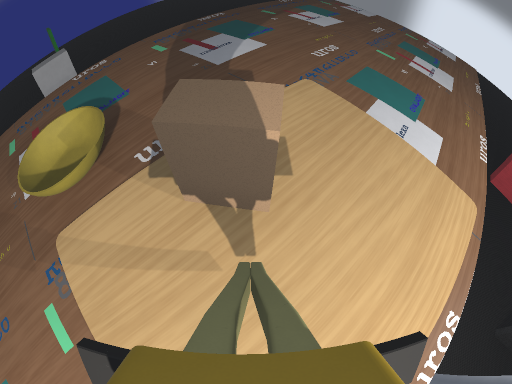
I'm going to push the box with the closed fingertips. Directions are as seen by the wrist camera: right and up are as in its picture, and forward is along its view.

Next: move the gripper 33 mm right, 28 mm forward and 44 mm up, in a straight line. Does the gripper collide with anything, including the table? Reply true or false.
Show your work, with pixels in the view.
Path of the gripper's tip: (250, 270) to (291, 208)
Height above the table: 21 mm to 21 mm
Nothing is in the way.
Answer: false

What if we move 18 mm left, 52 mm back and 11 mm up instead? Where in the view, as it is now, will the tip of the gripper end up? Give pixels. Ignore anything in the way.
(213, 281)

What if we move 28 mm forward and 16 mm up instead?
(251, 241)

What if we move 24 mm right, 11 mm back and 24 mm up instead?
(286, 242)

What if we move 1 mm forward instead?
(250, 270)
